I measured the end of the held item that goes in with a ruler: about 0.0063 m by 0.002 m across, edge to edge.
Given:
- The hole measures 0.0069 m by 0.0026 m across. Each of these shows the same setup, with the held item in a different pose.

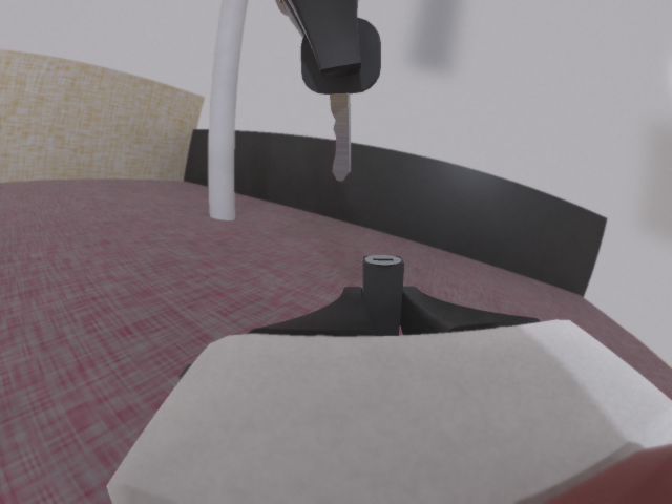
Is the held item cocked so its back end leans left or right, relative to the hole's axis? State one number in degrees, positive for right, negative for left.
0
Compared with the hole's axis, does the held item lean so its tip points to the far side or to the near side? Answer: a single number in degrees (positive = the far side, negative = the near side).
+14

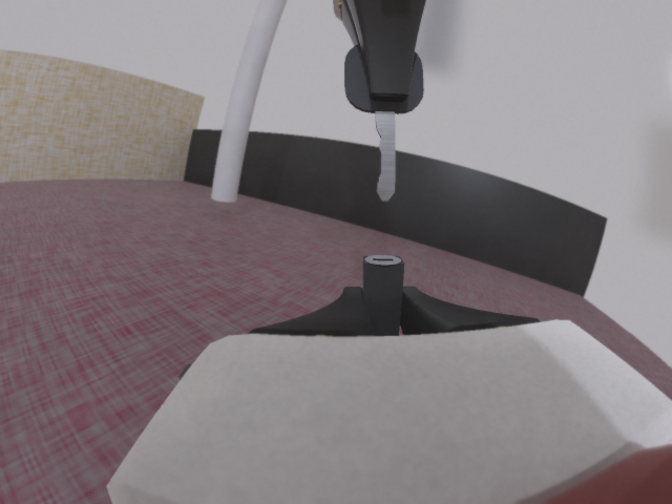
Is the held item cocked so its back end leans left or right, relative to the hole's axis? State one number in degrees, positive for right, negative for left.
0
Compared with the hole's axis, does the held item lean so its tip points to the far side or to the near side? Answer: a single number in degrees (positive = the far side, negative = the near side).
0

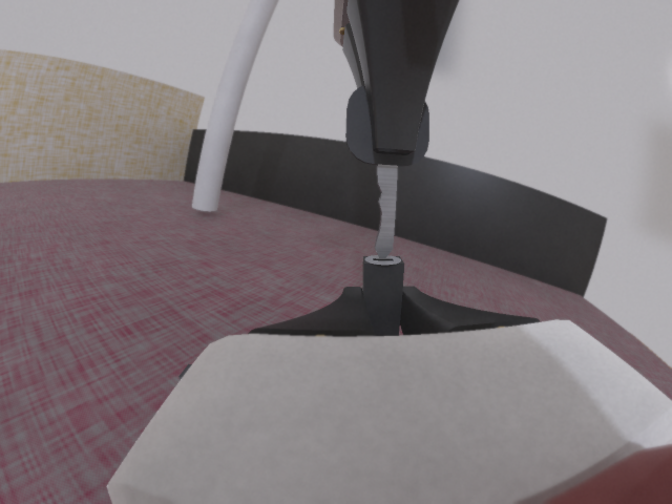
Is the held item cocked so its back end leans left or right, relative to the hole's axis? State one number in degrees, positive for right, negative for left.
+2
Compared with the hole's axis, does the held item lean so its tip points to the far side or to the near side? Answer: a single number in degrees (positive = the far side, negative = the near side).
-1

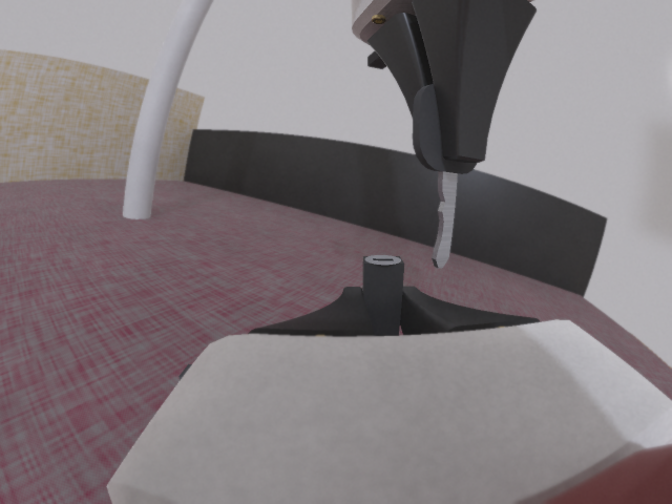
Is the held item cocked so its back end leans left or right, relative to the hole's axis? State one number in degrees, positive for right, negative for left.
+2
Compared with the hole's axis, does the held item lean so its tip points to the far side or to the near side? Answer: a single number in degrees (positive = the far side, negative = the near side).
+1

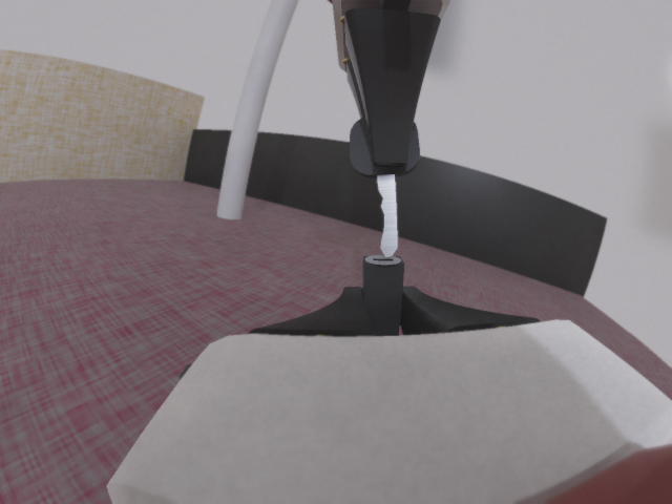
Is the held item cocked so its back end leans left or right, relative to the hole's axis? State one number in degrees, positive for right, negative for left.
-3
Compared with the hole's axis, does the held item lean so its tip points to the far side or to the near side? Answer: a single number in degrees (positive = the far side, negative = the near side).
-20
